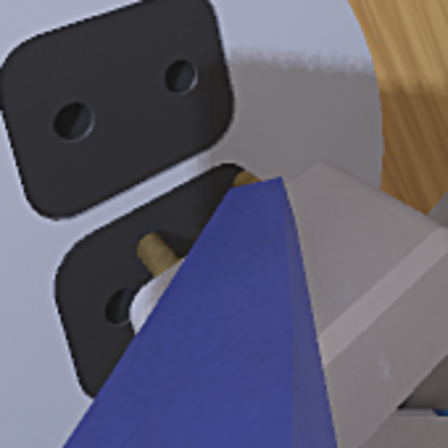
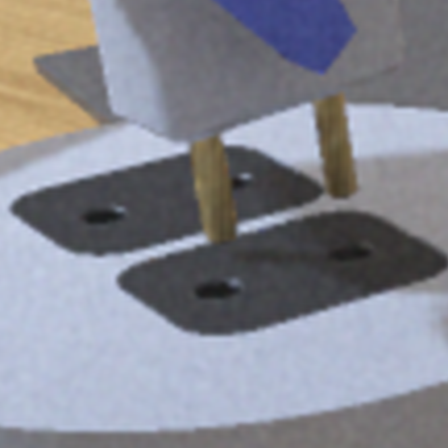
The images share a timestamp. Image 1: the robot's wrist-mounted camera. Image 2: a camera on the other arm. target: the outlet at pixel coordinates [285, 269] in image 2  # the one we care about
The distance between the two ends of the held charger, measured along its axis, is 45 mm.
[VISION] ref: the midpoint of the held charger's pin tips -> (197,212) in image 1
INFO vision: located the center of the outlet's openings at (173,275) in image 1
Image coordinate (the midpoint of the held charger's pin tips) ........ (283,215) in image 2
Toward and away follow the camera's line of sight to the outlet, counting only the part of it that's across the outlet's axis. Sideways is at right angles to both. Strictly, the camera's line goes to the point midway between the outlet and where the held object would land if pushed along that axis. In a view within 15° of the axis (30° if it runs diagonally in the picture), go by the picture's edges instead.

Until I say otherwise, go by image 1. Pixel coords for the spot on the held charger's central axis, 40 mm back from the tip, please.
(346,351)
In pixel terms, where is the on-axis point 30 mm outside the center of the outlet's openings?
(271,378)
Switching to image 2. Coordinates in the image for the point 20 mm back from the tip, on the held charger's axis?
(260,73)
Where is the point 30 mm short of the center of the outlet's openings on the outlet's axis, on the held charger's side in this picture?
(253,46)
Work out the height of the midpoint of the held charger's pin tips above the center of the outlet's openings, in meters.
0.003 m
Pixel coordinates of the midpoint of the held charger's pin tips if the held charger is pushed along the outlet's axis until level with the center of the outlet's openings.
(286,235)
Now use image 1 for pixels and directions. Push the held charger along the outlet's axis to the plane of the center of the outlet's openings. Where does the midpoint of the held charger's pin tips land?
(189,206)
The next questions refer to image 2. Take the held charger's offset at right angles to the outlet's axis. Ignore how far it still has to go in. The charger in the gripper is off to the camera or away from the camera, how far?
Away from the camera, 12 mm.
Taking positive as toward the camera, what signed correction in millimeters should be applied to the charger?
+12 mm
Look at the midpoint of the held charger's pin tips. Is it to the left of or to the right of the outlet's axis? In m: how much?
right, 0.001 m
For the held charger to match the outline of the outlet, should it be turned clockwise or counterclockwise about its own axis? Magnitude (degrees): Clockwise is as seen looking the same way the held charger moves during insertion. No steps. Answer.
clockwise, 6.4°
